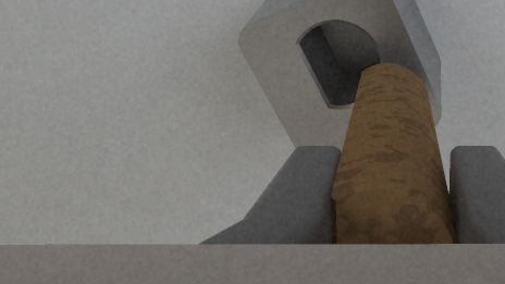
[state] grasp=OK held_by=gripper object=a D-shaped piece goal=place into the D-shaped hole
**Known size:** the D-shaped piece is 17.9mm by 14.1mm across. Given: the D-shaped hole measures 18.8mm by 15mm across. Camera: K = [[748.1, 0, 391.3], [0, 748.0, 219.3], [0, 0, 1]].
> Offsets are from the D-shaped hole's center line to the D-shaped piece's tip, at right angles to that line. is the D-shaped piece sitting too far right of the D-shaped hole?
yes

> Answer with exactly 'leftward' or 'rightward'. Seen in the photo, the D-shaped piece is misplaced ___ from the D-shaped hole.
rightward

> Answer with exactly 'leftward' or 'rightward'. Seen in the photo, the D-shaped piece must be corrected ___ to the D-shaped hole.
leftward

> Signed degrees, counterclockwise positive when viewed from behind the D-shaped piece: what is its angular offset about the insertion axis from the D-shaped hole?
-24

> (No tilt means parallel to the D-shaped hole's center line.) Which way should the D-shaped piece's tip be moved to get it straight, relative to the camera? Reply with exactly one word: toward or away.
toward

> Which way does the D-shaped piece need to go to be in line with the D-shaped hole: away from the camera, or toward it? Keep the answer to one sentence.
It needs to go toward the camera.
